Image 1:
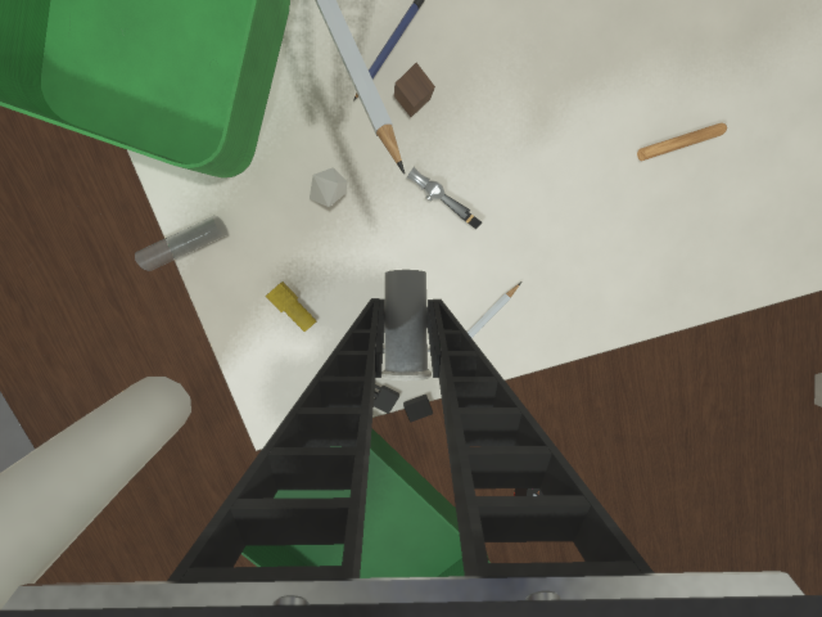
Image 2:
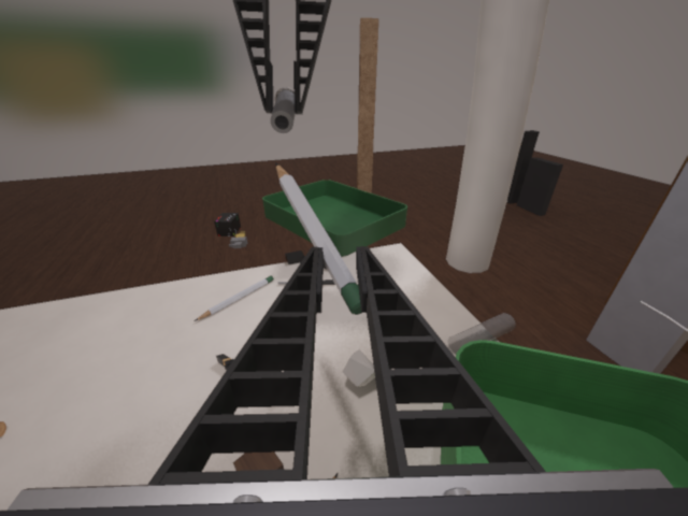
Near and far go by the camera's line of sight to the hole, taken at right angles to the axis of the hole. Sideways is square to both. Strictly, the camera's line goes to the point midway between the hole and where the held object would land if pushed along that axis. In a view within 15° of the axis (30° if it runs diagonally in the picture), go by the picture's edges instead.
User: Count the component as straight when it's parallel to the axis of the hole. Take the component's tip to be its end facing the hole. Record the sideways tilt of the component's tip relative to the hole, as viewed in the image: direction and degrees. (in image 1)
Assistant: Right, 23.6°
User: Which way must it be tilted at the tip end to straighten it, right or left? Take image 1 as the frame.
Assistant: left
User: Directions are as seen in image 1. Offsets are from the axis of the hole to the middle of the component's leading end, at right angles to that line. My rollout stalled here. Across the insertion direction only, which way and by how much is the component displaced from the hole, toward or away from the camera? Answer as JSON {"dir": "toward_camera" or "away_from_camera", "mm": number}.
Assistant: {"dir": "away_from_camera", "mm": 6.2}
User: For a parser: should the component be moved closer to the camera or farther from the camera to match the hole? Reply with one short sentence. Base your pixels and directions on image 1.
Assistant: It should be moved closer to the camera.
